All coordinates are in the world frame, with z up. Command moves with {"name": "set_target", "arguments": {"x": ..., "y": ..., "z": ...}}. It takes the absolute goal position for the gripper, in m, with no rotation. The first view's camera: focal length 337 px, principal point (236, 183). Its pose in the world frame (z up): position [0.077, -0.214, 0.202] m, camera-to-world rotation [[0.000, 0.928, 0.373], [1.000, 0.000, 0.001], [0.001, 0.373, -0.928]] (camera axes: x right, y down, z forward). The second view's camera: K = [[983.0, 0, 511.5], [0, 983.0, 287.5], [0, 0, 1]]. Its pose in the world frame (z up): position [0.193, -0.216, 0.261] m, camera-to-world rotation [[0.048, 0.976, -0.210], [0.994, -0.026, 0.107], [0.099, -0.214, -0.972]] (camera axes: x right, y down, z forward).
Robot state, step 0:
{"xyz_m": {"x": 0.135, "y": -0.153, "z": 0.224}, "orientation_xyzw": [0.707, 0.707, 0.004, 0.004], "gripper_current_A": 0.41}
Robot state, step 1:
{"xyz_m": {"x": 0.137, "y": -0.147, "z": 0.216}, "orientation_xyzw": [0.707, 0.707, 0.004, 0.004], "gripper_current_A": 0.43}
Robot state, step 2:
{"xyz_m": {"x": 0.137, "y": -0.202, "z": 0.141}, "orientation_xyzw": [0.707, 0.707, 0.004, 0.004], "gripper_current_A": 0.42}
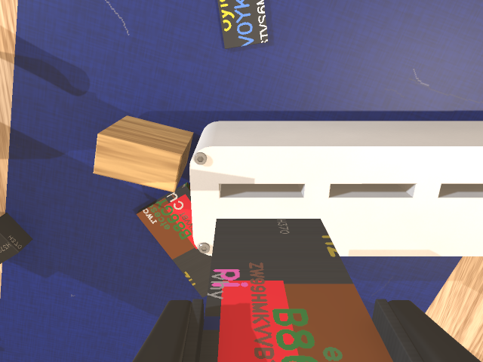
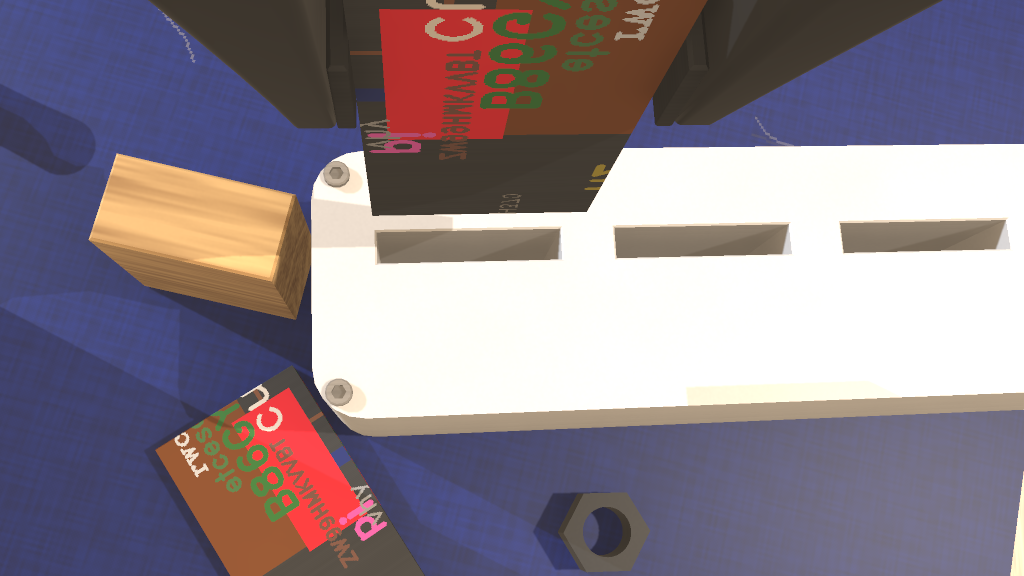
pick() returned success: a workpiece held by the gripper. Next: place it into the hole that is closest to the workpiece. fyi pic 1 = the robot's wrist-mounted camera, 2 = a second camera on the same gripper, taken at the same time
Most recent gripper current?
0.42 A
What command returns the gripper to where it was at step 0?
{"name": "set_target", "arguments": {"x": 0.135, "y": -0.153, "z": 0.224}}
